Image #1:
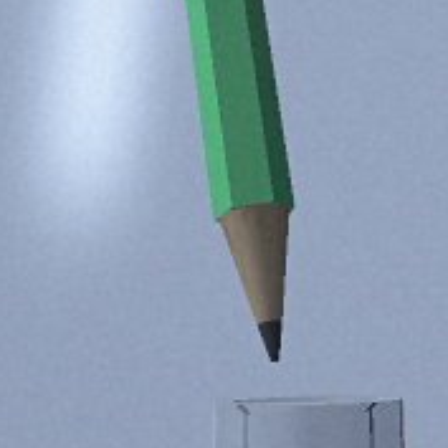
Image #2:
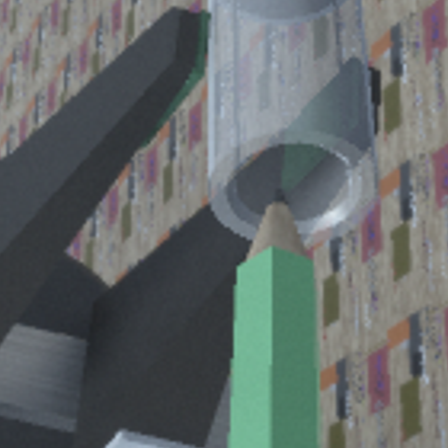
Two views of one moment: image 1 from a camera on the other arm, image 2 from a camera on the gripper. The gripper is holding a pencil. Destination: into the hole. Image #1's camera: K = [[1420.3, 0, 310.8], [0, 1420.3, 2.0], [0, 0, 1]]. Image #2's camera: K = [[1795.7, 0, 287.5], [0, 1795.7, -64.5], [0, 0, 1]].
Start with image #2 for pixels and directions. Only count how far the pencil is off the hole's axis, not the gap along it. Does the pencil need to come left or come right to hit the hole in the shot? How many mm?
Right, 2.0 mm
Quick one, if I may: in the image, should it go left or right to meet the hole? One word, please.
right
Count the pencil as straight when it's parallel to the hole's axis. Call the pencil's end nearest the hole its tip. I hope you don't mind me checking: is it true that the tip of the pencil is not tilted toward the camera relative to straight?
Yes
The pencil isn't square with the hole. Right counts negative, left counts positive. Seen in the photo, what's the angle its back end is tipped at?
2°
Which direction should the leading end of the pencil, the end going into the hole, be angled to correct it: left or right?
left
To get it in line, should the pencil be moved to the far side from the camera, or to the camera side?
To the far side from the camera, 4.8 mm.
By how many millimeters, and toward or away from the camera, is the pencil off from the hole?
4.8 mm toward the camera.
